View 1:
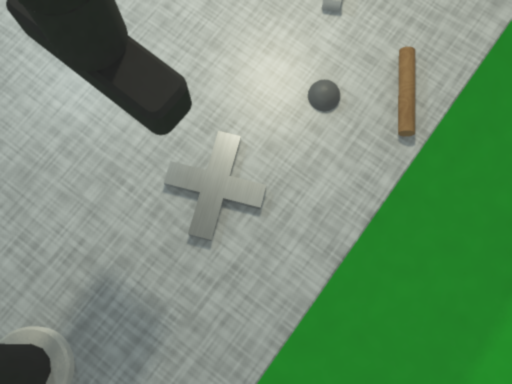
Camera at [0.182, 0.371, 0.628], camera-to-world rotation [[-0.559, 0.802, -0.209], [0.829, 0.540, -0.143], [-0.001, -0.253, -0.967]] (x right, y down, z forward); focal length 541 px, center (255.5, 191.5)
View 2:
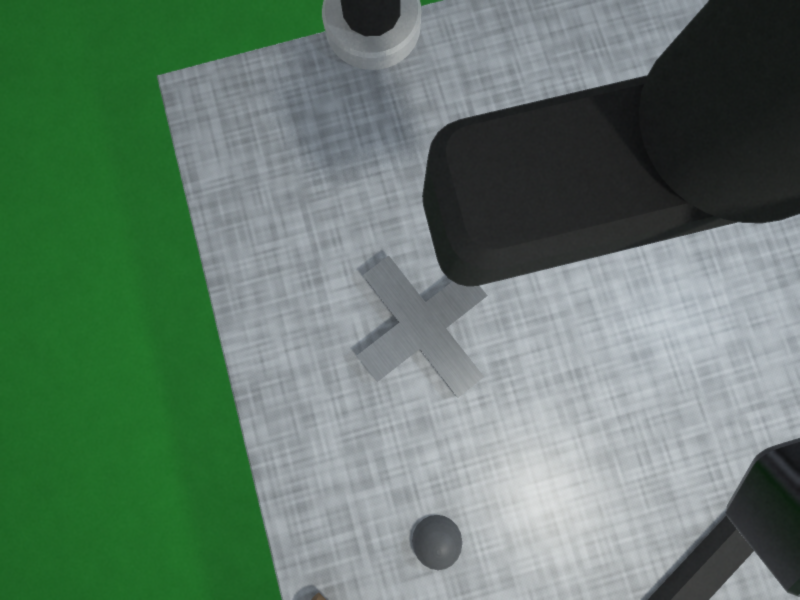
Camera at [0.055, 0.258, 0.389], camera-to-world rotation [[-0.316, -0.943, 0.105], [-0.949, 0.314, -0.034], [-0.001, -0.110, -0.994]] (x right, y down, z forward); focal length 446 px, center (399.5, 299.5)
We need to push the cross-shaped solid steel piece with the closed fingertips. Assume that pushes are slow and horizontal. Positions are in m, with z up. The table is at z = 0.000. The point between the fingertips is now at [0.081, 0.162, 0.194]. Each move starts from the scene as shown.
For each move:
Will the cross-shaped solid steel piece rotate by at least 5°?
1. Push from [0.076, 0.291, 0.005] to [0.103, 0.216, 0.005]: Yes.
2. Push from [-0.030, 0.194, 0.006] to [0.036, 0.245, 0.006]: Yes.
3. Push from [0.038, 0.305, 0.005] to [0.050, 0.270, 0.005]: No.
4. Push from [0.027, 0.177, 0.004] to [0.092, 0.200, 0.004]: Yes.
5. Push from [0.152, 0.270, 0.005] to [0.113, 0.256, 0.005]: No.
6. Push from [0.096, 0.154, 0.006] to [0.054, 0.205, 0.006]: Yes.
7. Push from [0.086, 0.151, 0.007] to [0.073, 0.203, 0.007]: No.
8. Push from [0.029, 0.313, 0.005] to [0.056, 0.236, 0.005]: Yes.
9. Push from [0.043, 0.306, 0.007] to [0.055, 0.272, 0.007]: No.
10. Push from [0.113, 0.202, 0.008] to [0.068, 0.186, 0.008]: Yes.
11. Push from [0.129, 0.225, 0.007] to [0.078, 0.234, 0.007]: Yes.
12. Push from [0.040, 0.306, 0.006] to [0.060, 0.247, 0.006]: No.
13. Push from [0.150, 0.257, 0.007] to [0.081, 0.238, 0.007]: No.
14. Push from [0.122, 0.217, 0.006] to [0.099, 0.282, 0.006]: Yes.
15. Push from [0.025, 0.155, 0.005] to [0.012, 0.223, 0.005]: Yes.
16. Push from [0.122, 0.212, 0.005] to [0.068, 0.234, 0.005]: No.
